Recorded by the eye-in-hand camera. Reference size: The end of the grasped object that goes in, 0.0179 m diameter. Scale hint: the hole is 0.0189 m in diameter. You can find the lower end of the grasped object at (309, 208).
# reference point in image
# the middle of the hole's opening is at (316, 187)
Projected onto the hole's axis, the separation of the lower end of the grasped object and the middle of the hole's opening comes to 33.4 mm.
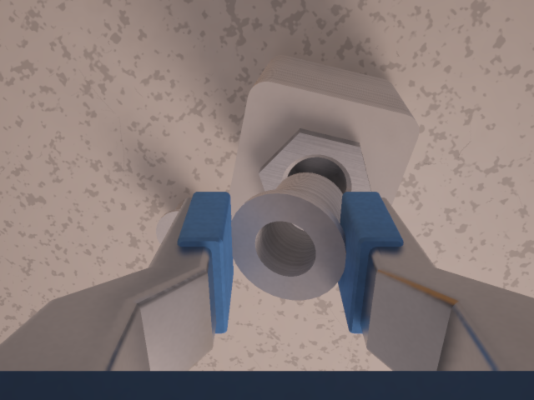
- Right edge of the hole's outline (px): (346, 188)
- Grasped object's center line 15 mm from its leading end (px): (290, 239)
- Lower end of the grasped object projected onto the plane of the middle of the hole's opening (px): (312, 157)
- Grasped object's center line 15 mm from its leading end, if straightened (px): (306, 242)
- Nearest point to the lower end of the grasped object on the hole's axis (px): (313, 244)
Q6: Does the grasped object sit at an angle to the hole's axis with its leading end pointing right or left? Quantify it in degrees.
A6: Right, 12.7 degrees
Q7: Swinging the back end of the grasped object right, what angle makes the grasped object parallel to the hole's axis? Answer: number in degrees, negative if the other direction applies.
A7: +12.7
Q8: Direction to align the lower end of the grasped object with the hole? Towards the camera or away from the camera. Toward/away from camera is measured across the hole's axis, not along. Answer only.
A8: Away
